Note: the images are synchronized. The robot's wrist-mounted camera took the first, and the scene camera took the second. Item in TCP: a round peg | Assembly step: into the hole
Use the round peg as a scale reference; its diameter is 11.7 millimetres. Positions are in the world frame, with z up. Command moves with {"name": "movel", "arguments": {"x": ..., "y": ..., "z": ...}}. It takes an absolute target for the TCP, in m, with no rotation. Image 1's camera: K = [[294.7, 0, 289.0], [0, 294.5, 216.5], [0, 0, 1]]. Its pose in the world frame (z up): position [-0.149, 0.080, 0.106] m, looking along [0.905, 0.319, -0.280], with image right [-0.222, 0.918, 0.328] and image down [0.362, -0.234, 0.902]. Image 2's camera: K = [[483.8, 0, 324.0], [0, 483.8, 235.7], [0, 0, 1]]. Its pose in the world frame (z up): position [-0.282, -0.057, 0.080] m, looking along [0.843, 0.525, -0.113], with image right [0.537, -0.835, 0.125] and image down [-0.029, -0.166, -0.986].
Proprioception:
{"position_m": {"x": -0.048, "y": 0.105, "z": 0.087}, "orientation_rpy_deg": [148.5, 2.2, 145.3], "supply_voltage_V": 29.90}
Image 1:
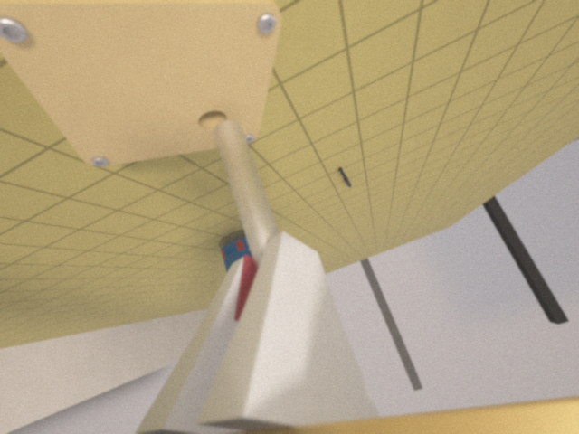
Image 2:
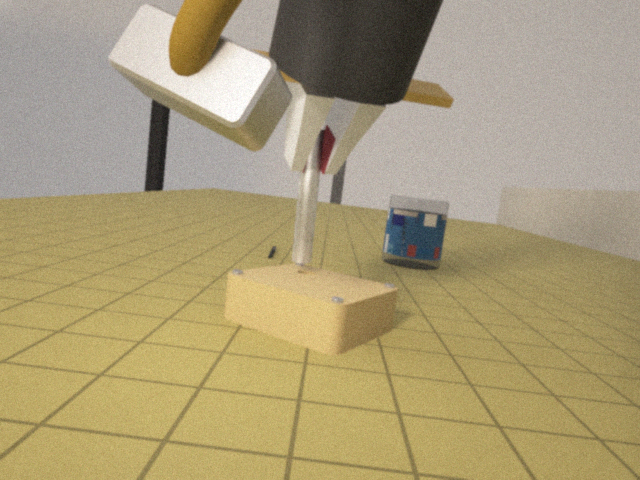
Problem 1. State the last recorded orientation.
[148.5, 2.2, 145.3]
